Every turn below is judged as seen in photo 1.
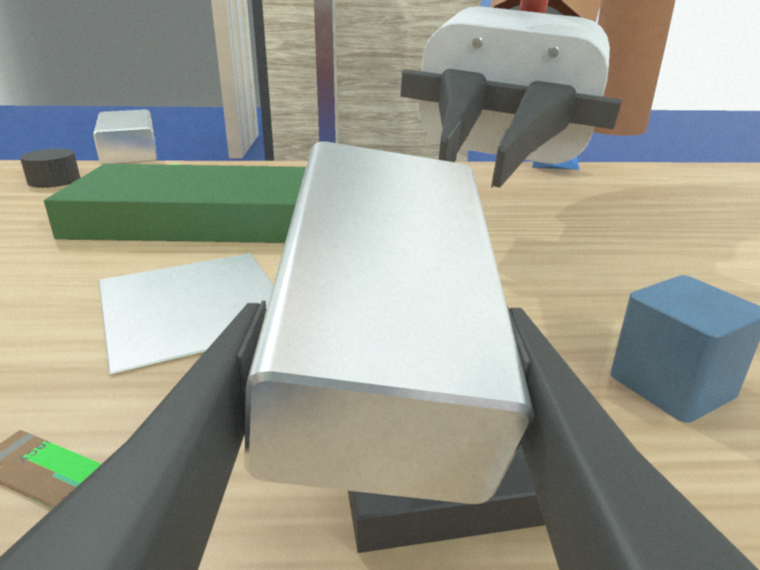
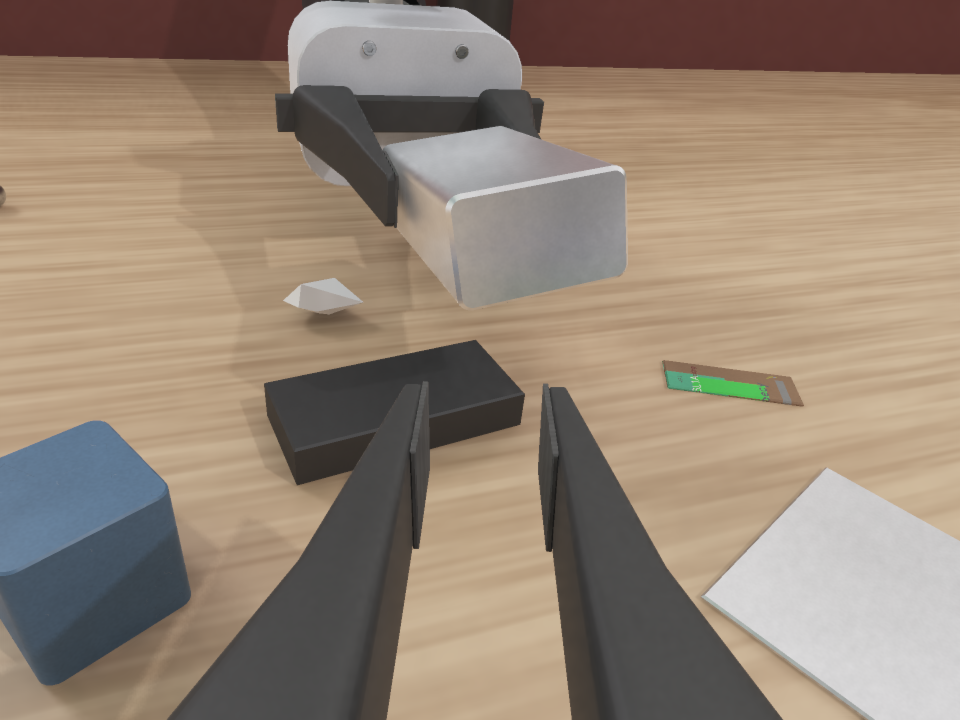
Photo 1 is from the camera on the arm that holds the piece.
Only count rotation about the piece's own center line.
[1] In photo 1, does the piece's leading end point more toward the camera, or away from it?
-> away
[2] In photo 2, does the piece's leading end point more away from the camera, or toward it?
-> toward
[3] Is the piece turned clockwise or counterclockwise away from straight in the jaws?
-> clockwise
